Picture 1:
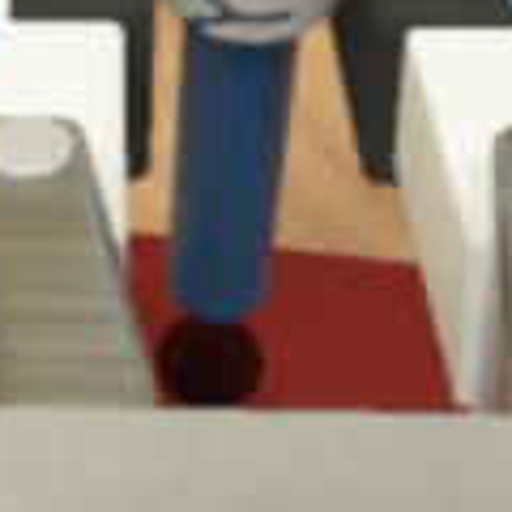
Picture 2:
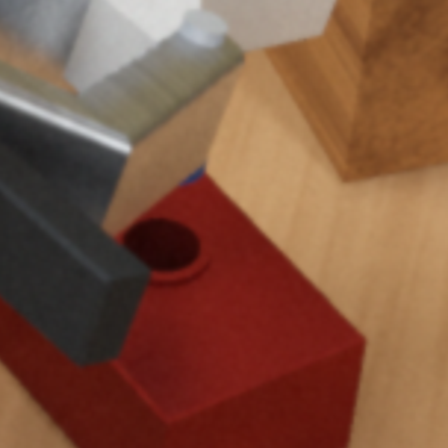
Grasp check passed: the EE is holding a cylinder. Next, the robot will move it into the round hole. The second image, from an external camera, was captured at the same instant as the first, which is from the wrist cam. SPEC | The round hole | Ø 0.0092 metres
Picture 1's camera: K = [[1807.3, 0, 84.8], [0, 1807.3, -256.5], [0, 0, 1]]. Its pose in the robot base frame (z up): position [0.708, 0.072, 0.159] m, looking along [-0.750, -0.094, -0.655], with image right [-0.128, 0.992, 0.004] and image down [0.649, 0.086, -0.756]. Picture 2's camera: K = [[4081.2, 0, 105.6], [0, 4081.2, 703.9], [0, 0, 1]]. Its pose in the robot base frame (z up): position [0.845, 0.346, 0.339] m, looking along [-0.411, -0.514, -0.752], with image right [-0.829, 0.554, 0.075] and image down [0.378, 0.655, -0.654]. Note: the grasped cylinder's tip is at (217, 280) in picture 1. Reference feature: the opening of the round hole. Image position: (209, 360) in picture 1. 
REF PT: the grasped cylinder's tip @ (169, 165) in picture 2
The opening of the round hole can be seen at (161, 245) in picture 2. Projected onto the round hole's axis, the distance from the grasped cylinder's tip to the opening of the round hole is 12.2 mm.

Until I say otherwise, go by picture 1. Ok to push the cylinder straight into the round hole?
Yes. It's lined up and straight, so guide it straight in.
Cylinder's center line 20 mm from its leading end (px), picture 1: (232, 126)
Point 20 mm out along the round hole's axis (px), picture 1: (222, 222)
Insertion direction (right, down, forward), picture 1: [0.00, 0.76, 0.65]
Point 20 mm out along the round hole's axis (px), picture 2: (176, 112)
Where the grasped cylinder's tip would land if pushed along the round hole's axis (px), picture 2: (160, 245)
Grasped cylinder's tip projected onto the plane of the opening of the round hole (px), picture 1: (209, 361)
